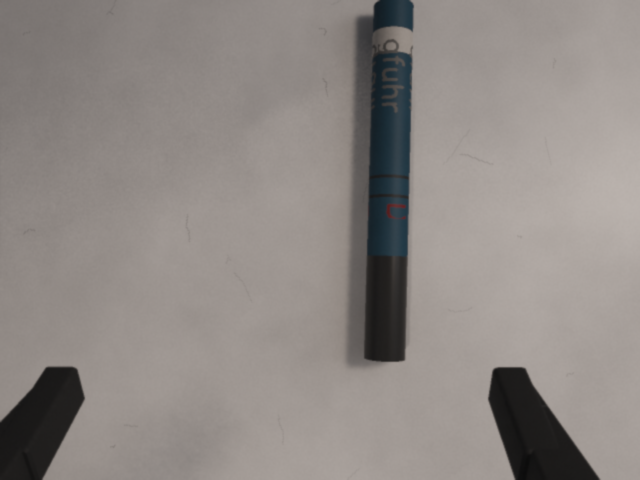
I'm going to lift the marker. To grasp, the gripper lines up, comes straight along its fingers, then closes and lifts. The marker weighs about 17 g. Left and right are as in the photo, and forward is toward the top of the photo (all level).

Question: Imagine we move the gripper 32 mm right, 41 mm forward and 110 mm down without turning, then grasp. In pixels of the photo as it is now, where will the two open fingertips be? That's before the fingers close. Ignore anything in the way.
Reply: (282, 223) and (495, 222)

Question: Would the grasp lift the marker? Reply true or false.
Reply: true
